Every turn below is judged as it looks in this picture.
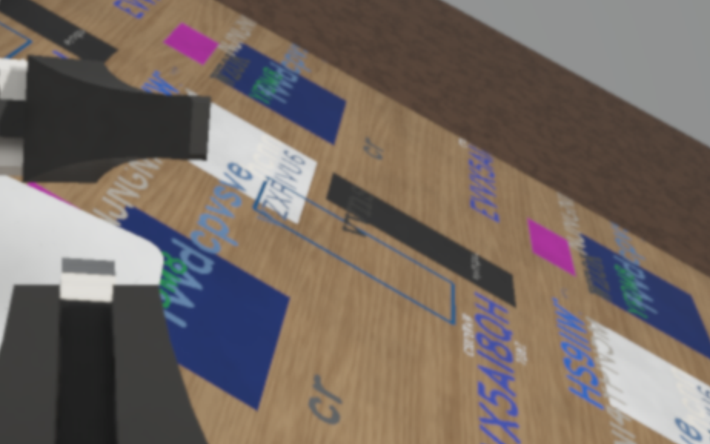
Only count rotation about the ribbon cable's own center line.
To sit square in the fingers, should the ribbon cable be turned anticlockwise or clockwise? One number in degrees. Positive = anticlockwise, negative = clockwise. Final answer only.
+5

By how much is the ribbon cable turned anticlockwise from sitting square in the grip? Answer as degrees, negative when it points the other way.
-5
